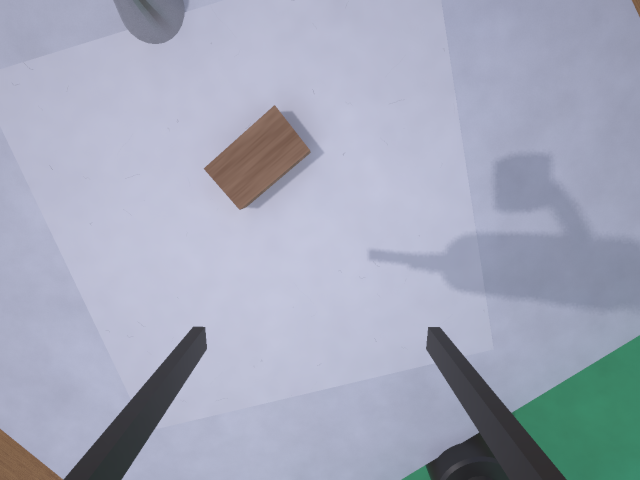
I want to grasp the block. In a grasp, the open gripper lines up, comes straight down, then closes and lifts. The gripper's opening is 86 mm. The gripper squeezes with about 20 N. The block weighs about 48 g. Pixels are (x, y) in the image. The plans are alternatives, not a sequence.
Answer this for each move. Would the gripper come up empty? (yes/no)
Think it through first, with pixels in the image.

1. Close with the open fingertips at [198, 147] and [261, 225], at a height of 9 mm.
Way in: clear.
The fingers overlap it by 13 mm from their tips.
Width at the pads: 44 mm
Once gripped, the pads press on it head-on.
Weight: about 48 g
Center of mass: [259, 160], 37 mm horizontally from the middle of where it's gripped
The pads can hold that.
Answer: no

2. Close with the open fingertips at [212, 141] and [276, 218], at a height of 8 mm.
Way in: clear.
The fingers overlap it by 15 mm from their tips.
Width at the pads: 44 mm
Once gripped, the pads press on it head-on.
Weight: about 48 g
Center of mass: [259, 160], 22 mm horizontally from the middle of where it's gripped
The pads can hold that.
Answer: no
